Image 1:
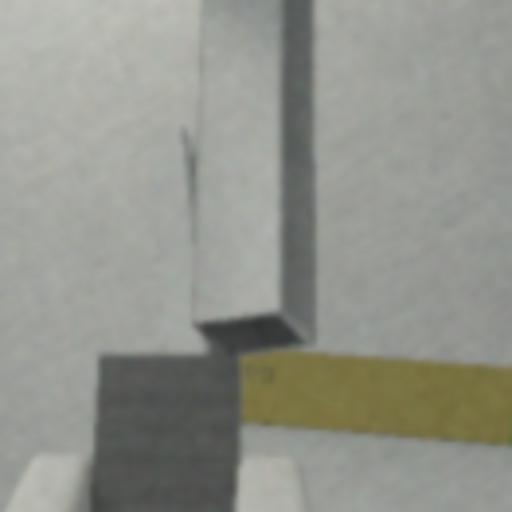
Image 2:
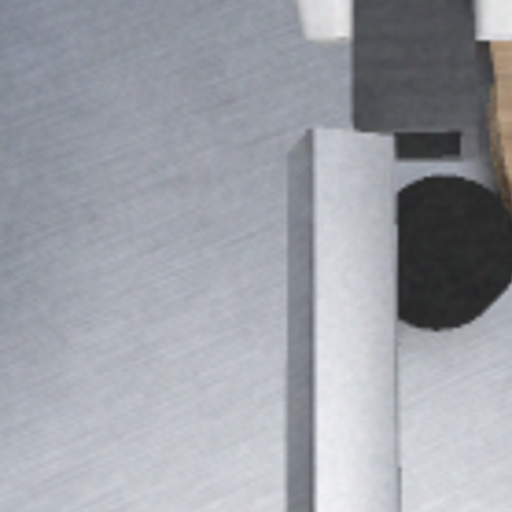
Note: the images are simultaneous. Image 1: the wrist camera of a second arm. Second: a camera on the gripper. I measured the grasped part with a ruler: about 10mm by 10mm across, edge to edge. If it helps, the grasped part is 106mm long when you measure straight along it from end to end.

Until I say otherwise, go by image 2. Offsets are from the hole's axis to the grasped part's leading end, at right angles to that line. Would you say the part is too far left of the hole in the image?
Yes

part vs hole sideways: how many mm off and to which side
9 mm, left

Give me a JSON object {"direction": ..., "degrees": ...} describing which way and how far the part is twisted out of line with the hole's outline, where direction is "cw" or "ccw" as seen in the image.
{"direction": "cw", "degrees": 21}

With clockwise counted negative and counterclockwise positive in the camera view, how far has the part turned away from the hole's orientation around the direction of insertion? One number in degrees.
-21°

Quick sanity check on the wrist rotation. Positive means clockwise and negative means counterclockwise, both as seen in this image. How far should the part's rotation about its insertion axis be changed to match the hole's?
-21°

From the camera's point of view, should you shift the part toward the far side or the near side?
The far side
